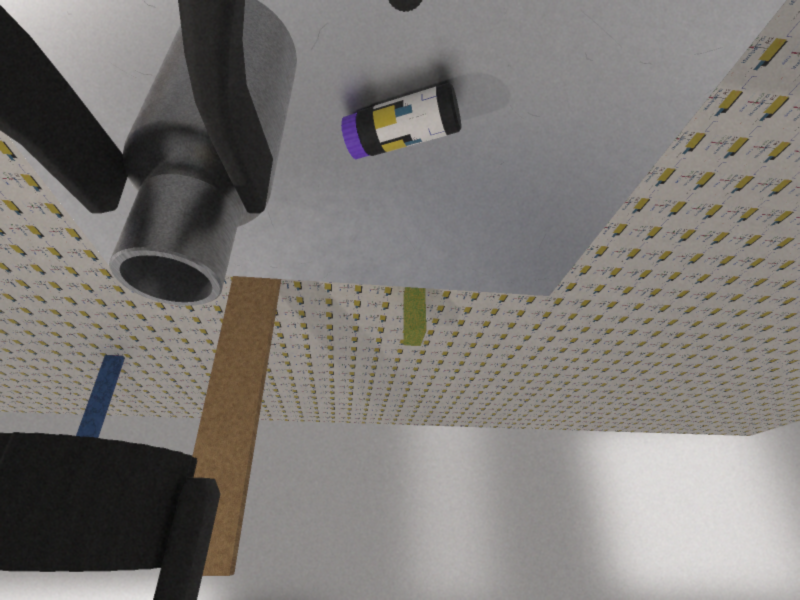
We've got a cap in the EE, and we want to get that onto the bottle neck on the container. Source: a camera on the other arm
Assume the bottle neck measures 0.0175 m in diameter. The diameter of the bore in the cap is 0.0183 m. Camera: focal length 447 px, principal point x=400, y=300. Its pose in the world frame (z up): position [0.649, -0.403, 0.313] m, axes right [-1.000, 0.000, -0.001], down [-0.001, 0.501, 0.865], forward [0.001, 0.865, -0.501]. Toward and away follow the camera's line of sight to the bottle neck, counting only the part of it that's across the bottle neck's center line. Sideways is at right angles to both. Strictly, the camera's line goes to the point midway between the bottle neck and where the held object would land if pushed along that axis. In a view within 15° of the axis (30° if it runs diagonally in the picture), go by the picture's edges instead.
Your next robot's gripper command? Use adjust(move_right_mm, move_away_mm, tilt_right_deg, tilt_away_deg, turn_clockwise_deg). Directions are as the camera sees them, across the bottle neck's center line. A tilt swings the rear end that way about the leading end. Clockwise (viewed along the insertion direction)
adjust(1.3, 1.0, 0, -4, 0)

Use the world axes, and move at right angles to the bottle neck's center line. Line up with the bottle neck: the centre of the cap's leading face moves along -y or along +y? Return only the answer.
+y

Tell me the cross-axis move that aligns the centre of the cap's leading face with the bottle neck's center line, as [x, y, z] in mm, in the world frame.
[-0.6, 1.5, 0.0]

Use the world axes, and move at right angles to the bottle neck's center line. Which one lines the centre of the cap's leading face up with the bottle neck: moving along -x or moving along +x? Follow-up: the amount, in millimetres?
1 mm -x

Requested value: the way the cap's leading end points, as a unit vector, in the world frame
[-0.04, -0.04, -1.00]

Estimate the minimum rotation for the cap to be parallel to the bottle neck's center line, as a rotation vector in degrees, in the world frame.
[3, -2, 0]
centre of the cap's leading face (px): x=100, y=451
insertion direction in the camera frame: [0.00, -0.86, 0.52]
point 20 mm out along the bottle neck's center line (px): x=130, y=394
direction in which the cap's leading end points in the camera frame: [0.04, -0.88, 0.47]
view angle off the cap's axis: 84°
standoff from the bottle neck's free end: 28 mm
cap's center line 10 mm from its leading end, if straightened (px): x=72, y=535
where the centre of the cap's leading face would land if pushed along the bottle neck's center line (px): x=159, y=275
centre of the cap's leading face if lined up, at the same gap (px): x=111, y=453
